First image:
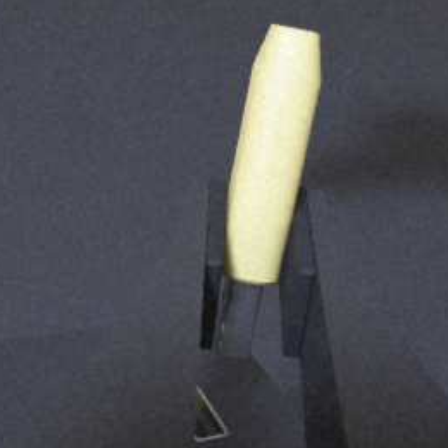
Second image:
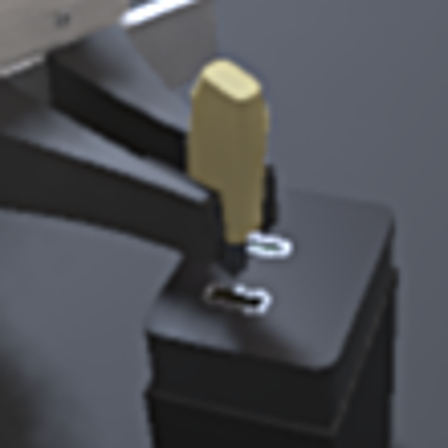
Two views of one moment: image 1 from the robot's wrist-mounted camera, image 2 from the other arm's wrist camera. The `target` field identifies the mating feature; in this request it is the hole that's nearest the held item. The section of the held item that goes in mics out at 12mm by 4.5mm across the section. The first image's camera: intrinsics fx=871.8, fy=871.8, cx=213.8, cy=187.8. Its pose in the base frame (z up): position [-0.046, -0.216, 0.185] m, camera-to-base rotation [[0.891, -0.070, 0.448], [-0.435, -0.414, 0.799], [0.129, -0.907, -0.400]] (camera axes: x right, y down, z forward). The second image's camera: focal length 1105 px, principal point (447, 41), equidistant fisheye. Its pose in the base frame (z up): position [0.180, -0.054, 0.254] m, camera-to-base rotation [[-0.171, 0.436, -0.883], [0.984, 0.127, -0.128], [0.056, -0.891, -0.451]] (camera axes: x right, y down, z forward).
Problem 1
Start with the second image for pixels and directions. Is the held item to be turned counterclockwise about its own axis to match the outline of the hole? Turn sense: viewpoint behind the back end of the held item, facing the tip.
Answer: yes

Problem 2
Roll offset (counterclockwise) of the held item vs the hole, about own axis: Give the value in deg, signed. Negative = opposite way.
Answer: -26

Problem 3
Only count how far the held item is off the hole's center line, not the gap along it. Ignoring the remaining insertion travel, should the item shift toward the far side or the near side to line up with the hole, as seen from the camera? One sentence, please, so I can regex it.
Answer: It should shift toward the far side.

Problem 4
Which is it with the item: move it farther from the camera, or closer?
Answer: Move it farther from the camera, 3 mm.

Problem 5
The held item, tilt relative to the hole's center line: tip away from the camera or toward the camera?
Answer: away

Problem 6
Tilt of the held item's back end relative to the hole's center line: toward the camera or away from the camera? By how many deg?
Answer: toward, 10°

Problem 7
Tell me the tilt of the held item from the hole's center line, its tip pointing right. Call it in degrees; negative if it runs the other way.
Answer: -5

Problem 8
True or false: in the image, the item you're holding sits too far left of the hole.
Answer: True
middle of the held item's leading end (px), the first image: (230, 342)
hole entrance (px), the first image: (195, 411)
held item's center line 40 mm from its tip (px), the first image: (285, 78)
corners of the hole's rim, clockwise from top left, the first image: (166, 389), (193, 385), (226, 433), (197, 439)
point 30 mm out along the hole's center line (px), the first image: (221, 240)
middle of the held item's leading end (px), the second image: (221, 258)
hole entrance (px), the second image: (236, 298)
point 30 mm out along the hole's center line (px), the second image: (229, 182)
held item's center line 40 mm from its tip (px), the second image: (229, 109)
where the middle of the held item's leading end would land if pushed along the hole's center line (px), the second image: (224, 306)
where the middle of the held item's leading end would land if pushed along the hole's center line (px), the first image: (219, 413)

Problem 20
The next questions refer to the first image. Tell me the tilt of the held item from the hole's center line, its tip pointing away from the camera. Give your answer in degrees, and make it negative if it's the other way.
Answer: -11
